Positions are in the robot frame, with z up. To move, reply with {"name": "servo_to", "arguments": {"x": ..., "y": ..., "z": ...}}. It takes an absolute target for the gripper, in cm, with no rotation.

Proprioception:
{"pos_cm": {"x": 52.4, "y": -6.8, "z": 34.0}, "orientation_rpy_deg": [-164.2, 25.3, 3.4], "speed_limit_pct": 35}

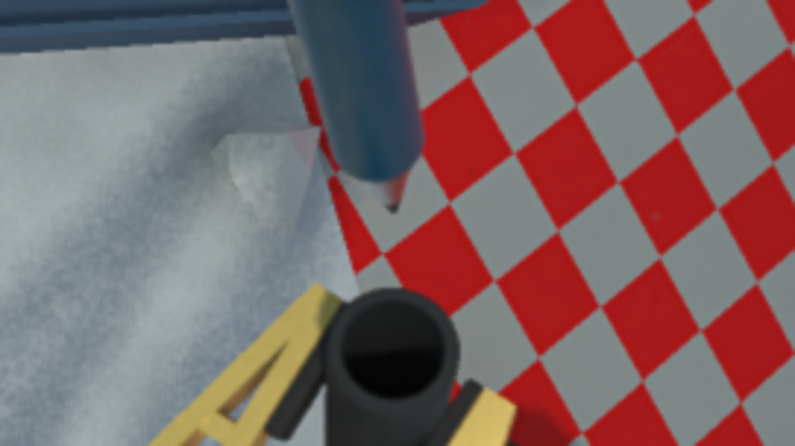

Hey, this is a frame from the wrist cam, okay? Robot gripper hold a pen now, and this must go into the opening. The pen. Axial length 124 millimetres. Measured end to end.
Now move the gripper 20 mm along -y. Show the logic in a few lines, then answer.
Now at {"x": 52.4, "y": -6.8, "z": 34.0}
Move by {"x": 0.0, "y": -2.0, "z": 0.0}
x: 52.4 + 0.0 = 52.4
y: -6.8 - 2.0 = -8.8
z: 34.0 + 0.0 = 34.0
Final answer: {"name": "servo_to", "arguments": {"x": 52.4, "y": -8.8, "z": 34.0}}
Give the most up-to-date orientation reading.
[-164.2, 25.3, 3.4]
